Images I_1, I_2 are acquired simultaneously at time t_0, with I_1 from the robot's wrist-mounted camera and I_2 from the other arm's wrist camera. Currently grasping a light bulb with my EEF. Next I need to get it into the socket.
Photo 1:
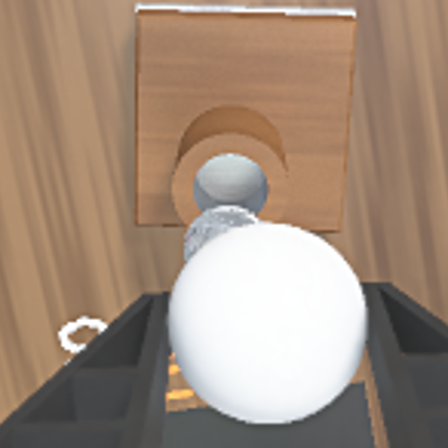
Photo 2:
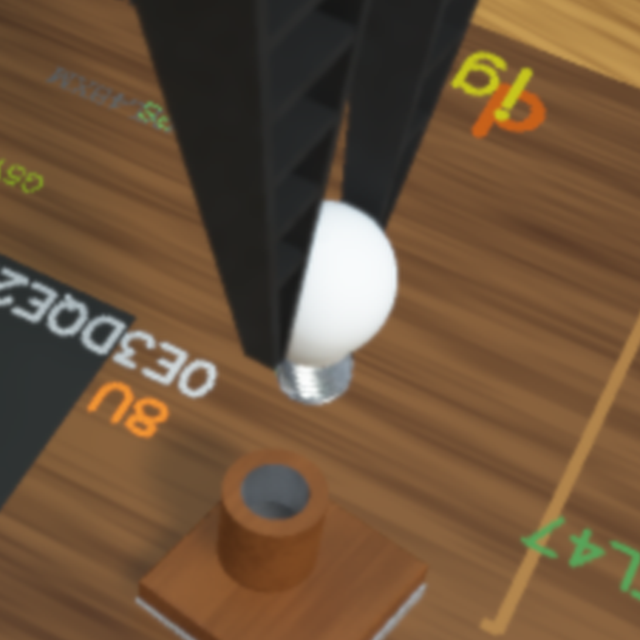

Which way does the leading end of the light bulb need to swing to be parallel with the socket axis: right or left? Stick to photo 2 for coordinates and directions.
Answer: left

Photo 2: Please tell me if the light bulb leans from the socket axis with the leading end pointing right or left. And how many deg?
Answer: right, 4°

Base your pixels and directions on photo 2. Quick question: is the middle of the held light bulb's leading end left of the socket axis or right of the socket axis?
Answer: right

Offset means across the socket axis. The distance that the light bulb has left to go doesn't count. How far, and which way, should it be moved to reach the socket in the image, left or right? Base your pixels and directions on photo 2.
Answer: 3.9 mm left

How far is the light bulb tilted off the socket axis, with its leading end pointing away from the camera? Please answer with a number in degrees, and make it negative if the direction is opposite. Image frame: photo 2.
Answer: 10

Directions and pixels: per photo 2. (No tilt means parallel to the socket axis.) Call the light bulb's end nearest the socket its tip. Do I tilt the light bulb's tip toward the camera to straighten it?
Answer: Yes.
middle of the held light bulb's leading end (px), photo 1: (225, 246)
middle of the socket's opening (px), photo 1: (230, 190)
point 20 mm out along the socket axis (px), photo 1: (229, 225)
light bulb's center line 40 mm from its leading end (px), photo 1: (284, 355)
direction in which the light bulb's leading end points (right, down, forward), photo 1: [-0.13, -0.29, 0.95]
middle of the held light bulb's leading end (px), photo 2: (313, 374)
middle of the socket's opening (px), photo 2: (275, 491)
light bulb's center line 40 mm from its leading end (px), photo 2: (318, 245)
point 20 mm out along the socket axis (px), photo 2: (283, 433)
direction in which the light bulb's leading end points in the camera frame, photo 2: [0.12, 0.38, 0.92]
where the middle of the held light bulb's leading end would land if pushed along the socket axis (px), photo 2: (292, 500)
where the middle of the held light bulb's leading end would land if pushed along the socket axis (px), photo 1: (228, 169)

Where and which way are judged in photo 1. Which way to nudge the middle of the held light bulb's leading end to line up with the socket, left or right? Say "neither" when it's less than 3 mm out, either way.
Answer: neither
